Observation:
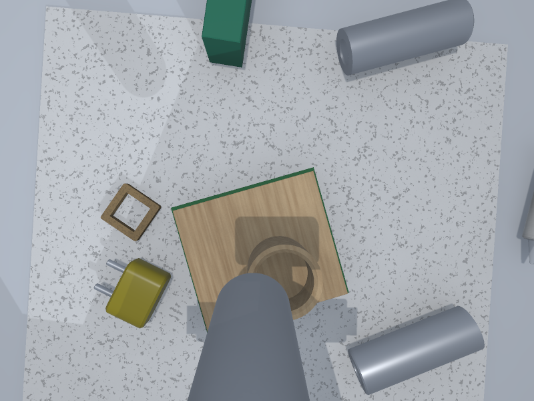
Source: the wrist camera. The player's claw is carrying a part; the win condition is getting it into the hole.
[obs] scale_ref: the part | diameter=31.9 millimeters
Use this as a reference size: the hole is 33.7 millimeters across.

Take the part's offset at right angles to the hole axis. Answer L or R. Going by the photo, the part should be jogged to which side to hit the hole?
R

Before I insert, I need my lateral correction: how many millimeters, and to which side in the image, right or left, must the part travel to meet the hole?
18.0 mm, right

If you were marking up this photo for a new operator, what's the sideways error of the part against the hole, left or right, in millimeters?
Left, 18.0 mm

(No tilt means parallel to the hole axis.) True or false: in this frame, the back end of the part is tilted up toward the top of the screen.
False

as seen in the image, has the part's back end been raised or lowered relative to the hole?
it's been lowered.
